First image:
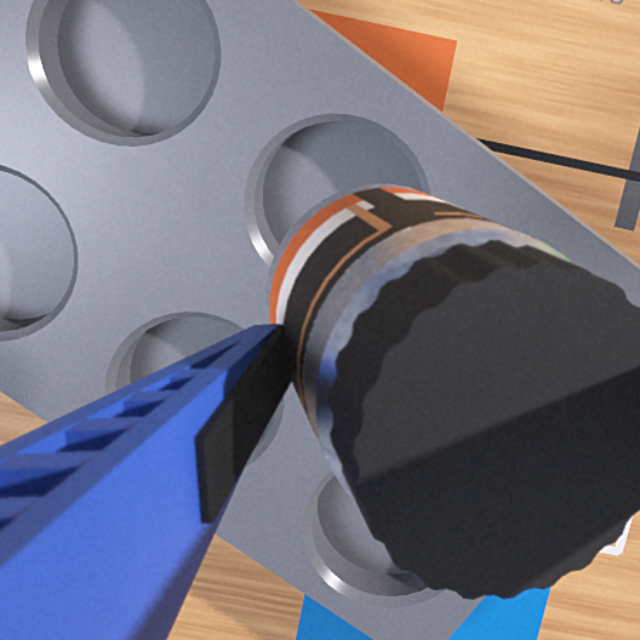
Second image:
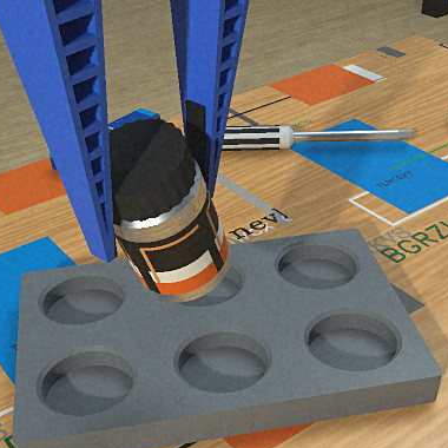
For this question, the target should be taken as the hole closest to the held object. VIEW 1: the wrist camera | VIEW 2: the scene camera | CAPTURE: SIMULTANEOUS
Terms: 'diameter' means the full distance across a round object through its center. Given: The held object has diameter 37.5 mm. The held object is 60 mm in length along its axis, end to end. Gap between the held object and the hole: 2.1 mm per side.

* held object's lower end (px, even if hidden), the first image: [374, 290]
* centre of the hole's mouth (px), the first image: [337, 207]
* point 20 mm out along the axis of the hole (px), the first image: [325, 225]
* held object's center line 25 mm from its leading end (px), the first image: [419, 333]
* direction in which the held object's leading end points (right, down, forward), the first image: [-0.34, -0.15, 0.93]
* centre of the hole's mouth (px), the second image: [222, 357]
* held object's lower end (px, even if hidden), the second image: [186, 266]
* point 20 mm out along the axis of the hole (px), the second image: [220, 324]
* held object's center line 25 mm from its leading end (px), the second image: [167, 225]
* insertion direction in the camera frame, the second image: [0.03, 0.74, 0.67]
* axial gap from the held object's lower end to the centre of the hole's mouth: 56.9 mm
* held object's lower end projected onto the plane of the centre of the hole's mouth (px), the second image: [196, 370]
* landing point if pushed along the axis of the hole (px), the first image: [394, 222]
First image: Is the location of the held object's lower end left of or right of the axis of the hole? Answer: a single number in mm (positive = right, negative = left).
+13.6
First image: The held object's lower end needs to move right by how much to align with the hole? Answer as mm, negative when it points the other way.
-13.6
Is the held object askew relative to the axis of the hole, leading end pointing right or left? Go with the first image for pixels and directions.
left
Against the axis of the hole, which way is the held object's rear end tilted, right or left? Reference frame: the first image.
right
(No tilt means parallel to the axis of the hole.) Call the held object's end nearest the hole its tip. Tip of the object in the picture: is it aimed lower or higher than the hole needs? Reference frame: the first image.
lower
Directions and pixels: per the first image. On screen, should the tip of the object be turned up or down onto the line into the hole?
up
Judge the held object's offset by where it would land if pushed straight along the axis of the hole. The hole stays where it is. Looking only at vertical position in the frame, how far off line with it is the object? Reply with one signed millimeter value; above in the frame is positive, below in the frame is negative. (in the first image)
-3.6 mm
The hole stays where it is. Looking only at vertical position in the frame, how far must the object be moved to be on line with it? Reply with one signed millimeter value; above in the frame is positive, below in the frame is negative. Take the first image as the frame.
+3.6 mm
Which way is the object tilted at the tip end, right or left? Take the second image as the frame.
Right
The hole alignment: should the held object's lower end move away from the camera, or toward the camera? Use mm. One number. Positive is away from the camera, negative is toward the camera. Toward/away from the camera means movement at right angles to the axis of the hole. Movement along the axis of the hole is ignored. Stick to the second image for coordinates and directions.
+6.8
